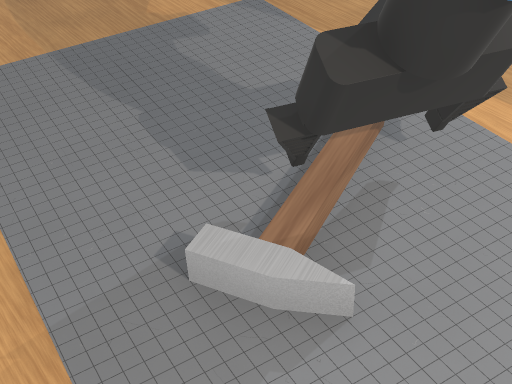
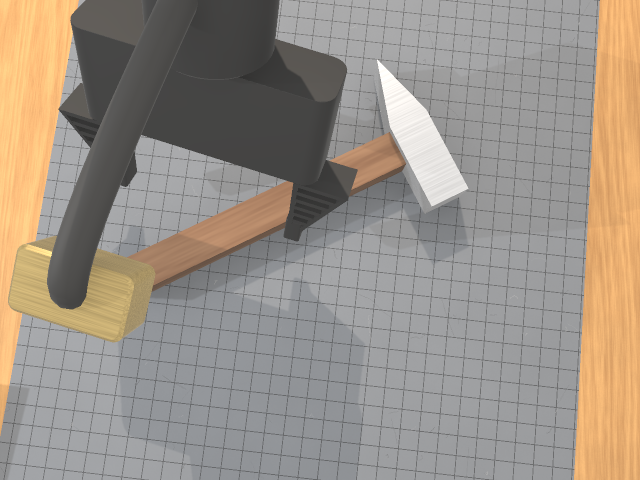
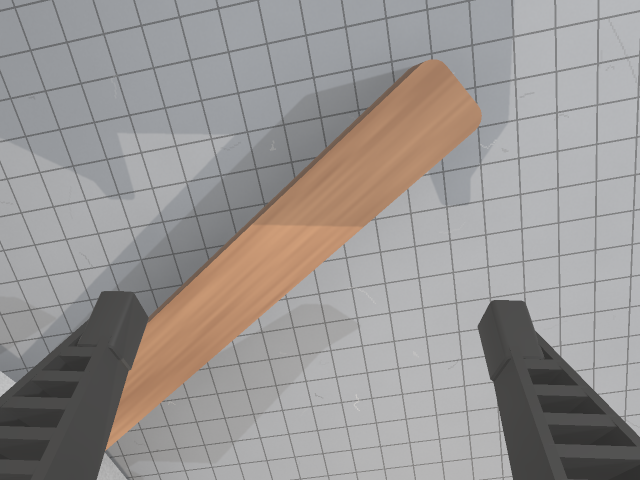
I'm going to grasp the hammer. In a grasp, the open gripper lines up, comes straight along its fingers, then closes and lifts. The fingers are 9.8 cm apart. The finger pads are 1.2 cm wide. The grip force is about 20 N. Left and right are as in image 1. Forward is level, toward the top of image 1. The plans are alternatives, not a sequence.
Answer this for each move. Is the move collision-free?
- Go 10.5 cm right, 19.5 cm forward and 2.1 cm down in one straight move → No.
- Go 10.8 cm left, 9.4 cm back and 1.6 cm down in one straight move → No.
